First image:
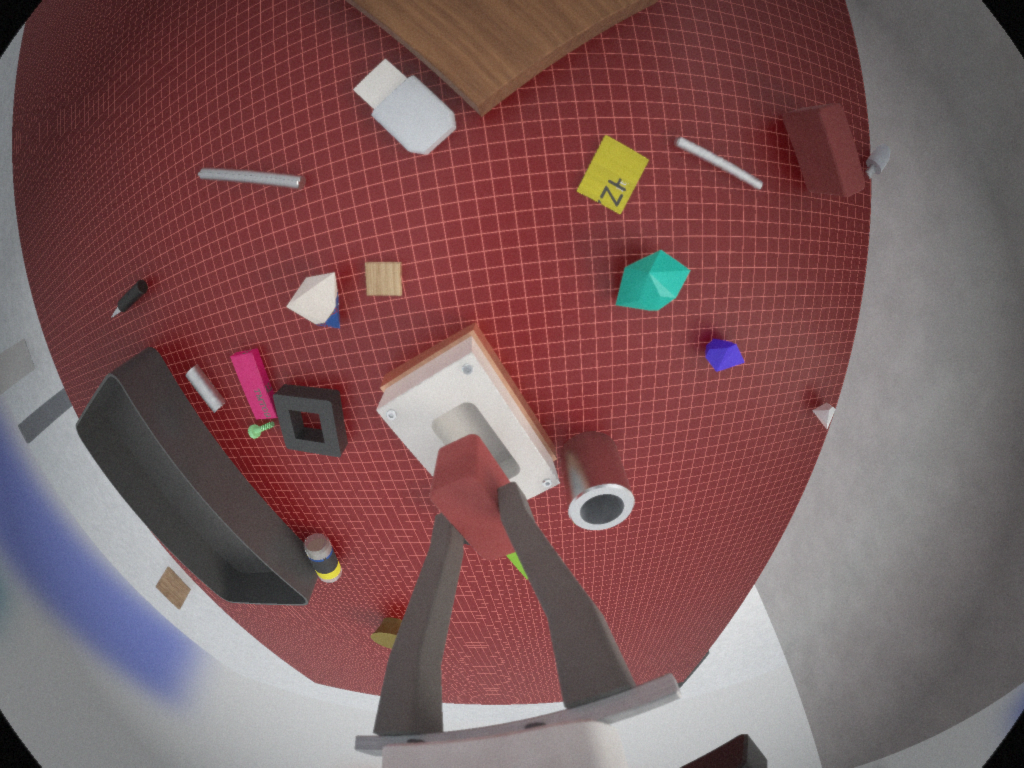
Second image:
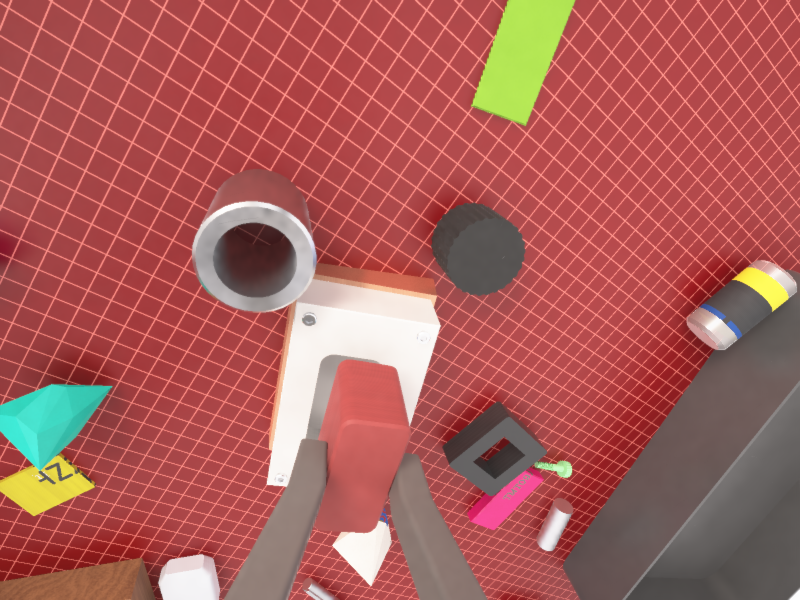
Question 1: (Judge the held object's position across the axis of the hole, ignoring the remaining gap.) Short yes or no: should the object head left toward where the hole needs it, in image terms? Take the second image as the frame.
Yes
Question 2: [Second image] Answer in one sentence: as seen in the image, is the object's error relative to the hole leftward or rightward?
Its error is rightward.
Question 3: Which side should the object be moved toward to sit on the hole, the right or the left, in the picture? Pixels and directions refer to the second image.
left
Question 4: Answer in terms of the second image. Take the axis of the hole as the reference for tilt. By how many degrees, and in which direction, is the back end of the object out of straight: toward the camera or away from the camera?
2°, away from the camera
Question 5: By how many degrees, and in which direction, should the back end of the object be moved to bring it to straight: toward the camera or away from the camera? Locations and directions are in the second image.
2°, toward the camera
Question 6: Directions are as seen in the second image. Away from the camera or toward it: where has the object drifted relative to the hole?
Toward it
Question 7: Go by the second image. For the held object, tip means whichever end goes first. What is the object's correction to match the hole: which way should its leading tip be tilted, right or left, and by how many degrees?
Right, 2 degrees
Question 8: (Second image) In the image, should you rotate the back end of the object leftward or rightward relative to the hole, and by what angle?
Leftward, 2°
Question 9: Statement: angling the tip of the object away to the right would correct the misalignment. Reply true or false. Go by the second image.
true
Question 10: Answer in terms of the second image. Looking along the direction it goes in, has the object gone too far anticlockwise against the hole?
No
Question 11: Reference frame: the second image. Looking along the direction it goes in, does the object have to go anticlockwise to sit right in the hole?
Yes
